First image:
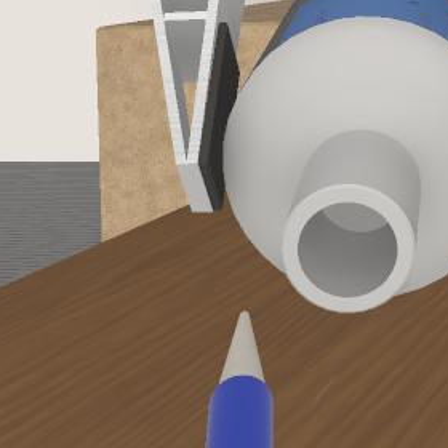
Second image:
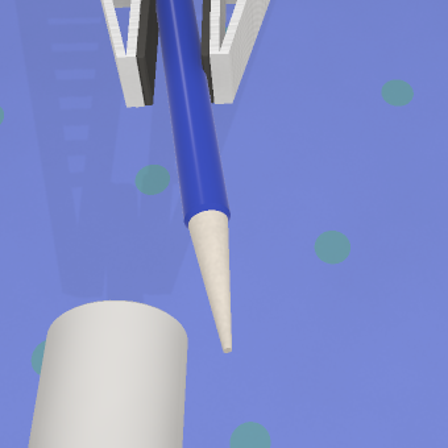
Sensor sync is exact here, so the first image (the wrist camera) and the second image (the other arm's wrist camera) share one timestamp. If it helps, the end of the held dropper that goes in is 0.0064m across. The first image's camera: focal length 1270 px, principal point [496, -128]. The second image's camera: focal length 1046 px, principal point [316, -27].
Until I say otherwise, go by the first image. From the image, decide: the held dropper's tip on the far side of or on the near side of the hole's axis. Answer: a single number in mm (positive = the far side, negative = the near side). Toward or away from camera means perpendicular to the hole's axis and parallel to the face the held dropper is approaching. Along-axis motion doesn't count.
12

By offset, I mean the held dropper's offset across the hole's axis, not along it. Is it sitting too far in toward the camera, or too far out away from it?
Too far out away from it

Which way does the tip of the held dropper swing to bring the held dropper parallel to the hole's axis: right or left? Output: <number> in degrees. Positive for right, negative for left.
8

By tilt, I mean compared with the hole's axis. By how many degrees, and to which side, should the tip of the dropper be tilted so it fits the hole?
8° to the right

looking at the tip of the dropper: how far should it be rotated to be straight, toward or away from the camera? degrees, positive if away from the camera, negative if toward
-3°

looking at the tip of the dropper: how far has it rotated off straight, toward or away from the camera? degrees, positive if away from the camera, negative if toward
+3°
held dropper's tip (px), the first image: [244, 315]
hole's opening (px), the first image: [347, 250]
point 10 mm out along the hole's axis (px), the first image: [340, 281]
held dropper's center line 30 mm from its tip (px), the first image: [240, 431]
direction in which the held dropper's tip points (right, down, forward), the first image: [-0.18, -0.11, 0.98]
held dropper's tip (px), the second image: [227, 350]
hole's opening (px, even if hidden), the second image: [118, 338]
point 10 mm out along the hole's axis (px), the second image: [124, 276]
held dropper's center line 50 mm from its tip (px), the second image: [189, 103]
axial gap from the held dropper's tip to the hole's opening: 2 mm
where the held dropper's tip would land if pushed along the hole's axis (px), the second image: [227, 365]
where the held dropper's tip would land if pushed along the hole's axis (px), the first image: [247, 307]

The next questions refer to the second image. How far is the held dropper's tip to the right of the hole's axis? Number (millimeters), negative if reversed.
15

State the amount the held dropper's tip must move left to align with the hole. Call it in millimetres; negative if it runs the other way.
15
